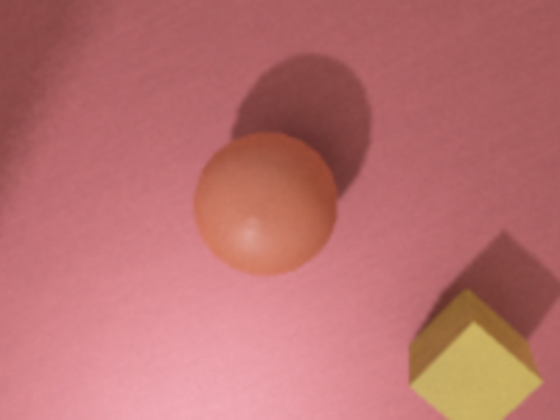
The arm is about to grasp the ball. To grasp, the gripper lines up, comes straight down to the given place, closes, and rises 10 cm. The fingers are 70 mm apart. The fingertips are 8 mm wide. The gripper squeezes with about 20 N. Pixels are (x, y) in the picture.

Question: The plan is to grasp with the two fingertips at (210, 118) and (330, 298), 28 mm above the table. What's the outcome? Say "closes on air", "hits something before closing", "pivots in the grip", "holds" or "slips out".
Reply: holds
